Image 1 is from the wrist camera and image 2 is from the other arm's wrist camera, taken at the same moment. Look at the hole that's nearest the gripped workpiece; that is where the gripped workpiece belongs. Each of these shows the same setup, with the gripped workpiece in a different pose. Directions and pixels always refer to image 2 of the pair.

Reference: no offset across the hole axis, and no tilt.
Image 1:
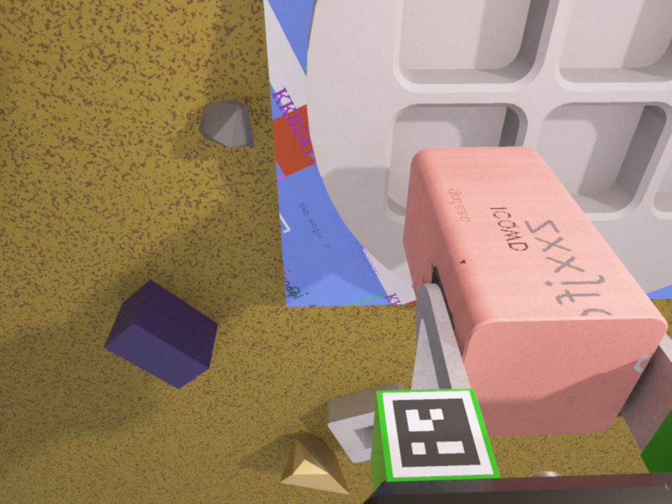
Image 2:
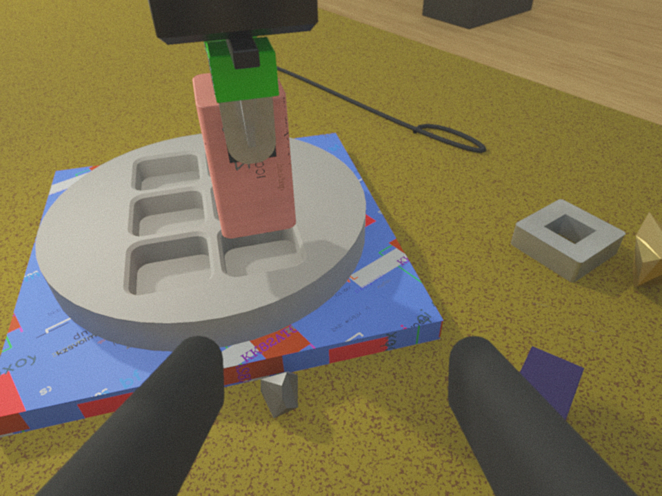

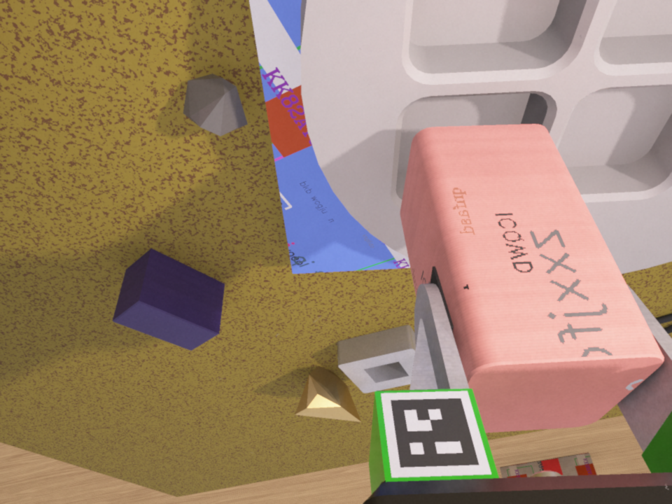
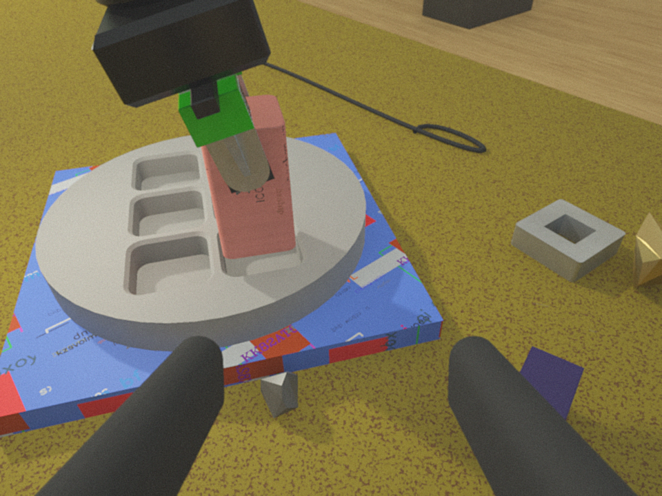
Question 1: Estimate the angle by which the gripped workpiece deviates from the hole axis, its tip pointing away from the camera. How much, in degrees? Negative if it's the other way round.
-1.2
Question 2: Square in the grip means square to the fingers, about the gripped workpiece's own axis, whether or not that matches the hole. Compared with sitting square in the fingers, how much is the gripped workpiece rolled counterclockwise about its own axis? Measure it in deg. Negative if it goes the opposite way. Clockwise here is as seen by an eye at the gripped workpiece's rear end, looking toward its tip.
-0.1
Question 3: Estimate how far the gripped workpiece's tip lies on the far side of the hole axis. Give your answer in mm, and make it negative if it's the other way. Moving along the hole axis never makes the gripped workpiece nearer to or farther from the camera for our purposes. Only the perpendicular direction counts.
-1.9
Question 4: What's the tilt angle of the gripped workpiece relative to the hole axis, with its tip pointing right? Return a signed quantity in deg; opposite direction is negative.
+0.1
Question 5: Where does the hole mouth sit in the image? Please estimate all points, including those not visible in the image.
(260, 245)
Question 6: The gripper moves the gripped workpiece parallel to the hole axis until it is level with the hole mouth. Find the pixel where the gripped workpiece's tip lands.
(259, 247)
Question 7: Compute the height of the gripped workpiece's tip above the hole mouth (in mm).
9.2

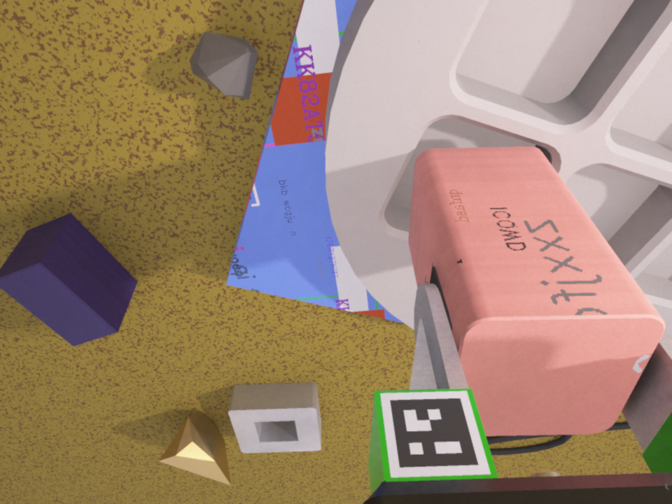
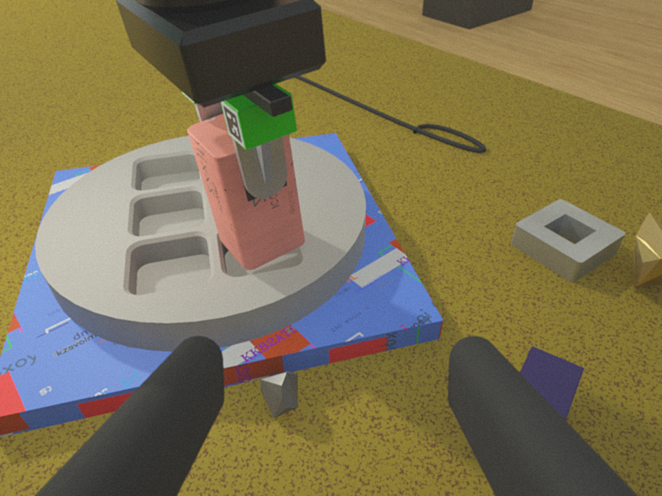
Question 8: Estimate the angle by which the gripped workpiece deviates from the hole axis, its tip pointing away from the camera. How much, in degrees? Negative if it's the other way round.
+2.0
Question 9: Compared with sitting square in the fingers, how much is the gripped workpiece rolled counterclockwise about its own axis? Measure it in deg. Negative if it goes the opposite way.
+1.5
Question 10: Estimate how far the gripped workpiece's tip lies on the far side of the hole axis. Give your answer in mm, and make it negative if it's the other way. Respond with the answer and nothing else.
+2.5
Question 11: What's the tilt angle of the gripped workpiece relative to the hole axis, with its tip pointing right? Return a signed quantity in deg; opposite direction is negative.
+3.6
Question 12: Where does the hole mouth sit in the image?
(260, 245)
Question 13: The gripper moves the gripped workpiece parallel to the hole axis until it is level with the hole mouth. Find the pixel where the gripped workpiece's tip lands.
(262, 241)
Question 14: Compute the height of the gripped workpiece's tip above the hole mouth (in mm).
1.5

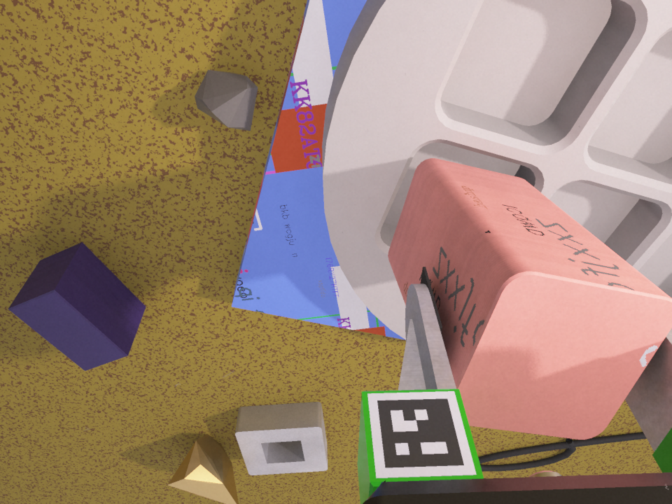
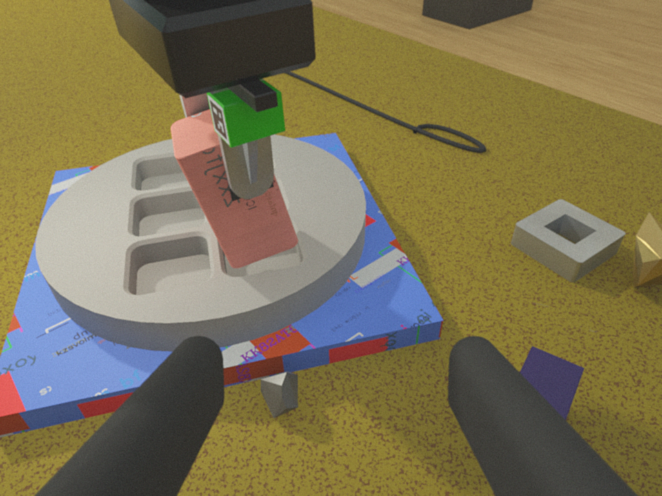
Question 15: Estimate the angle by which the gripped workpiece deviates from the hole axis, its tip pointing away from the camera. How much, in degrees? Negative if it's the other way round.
+1.1
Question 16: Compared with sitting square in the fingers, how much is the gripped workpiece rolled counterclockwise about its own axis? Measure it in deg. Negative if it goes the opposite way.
-14.2
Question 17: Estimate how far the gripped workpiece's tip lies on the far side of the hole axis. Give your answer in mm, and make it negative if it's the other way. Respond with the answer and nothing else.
-1.4
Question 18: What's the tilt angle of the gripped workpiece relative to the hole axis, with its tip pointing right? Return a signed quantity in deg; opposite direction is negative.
+11.8
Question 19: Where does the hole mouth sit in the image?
(260, 245)
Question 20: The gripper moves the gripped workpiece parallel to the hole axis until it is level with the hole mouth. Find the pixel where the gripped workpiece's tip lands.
(260, 246)
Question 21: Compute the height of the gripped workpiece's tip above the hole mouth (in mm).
6.6

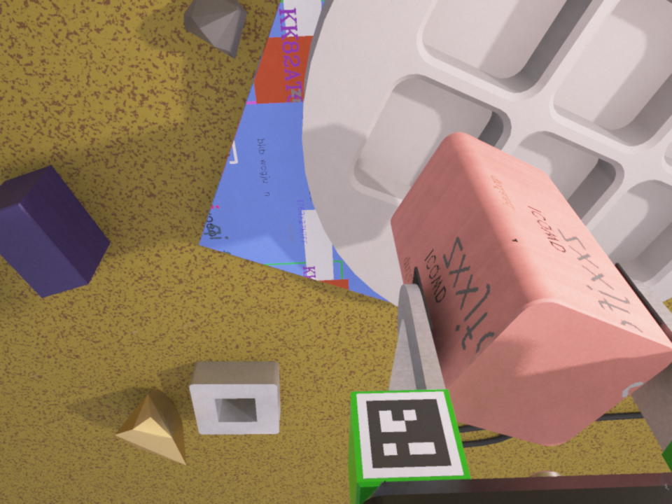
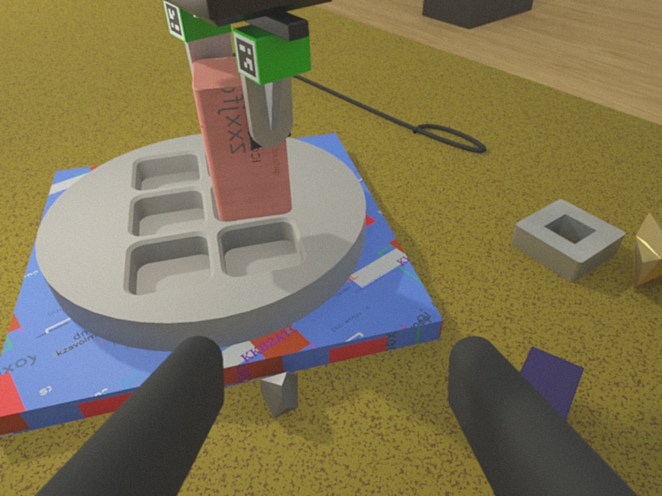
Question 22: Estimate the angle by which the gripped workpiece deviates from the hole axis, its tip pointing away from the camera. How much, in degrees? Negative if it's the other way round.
0.0
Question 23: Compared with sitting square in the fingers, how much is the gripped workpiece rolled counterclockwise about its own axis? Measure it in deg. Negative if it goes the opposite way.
-26.0
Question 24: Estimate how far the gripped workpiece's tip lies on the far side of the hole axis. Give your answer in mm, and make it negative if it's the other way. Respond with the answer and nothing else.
+9.0
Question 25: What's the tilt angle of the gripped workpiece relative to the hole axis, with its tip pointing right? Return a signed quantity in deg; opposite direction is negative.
0.0
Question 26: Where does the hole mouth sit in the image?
(260, 245)
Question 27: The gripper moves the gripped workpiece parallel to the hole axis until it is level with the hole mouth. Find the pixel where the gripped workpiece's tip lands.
(258, 235)
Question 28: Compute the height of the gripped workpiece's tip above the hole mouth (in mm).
25.1
